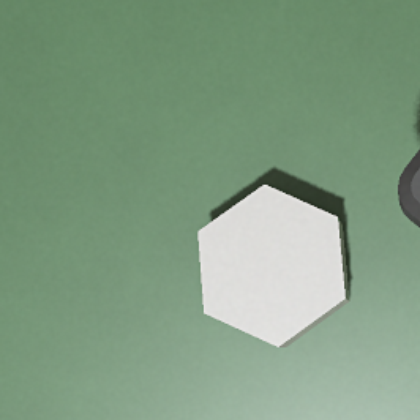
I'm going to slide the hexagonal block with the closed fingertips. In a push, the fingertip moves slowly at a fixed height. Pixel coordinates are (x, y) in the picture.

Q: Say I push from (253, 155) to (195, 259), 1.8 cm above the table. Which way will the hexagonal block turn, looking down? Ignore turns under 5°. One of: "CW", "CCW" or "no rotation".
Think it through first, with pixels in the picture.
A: In the picture, it goes mostly down.
The center of mass is at (276, 267).
The push's line passes left of the center of mass.
Pushing down, left of the center of mass, turns it counterclockwise.
Answer: CCW
